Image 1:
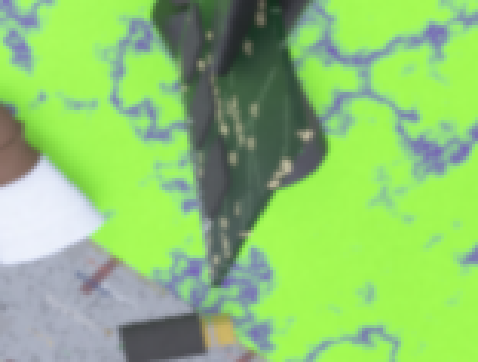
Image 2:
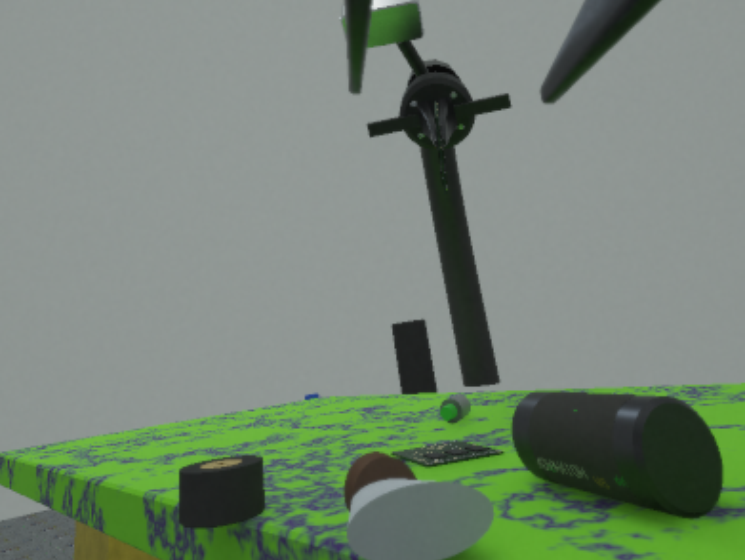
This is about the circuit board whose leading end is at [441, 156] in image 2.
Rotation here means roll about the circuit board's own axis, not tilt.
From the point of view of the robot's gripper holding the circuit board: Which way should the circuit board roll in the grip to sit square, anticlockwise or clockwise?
Clockwise
